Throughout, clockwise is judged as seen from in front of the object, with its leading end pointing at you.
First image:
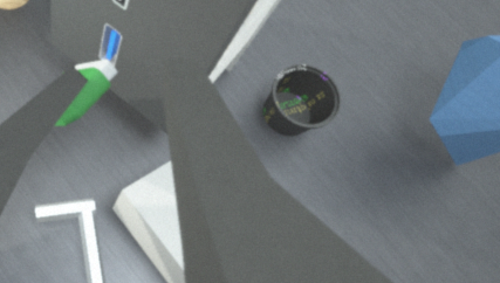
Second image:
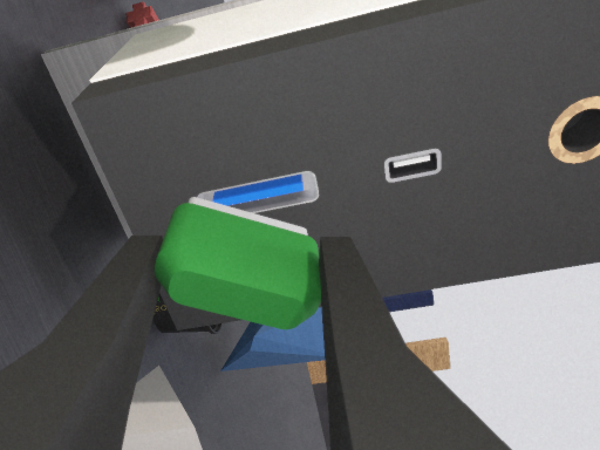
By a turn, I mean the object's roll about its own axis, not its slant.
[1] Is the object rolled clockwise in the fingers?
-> no
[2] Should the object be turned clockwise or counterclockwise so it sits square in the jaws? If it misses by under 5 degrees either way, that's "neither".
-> clockwise
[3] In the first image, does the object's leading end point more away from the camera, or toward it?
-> away
